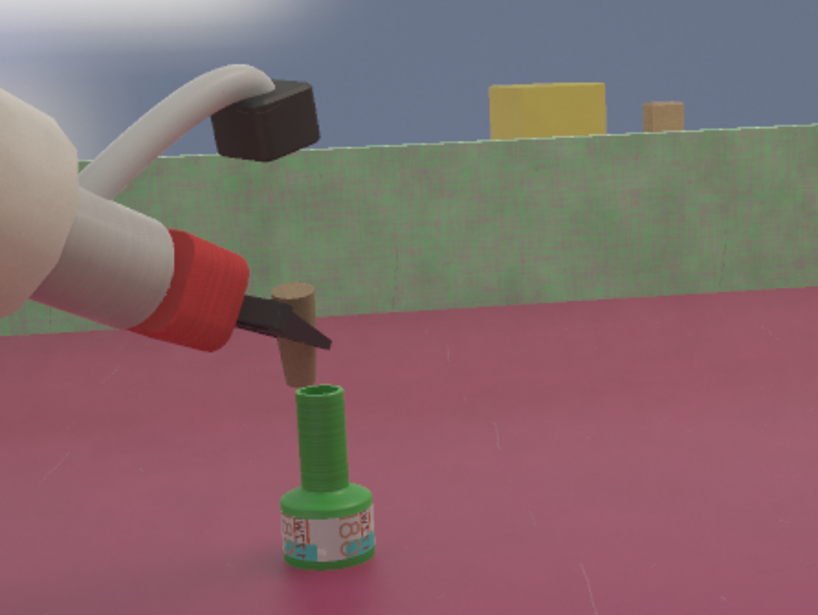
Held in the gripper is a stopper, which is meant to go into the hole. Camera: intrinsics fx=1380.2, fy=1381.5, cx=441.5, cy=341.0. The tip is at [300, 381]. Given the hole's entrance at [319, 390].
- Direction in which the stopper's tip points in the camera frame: [0.04, 0.91, 0.42]
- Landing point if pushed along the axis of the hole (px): [301, 395]
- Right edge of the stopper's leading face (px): [315, 380]
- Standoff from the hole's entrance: 6 mm
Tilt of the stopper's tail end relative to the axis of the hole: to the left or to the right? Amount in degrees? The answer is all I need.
1° left
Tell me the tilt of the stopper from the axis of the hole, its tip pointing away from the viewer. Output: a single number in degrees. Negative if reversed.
14
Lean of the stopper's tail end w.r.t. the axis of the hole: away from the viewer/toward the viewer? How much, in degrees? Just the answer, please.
14° toward
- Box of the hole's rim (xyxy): [299, 385, 339, 394]
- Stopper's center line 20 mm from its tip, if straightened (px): [297, 333]
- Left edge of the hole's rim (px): [299, 391]
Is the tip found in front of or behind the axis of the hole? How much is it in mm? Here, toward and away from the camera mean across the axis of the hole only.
Hard to tell from this view: probably between 11 mm in front and 4 mm behind. A closer look or another angle would help.
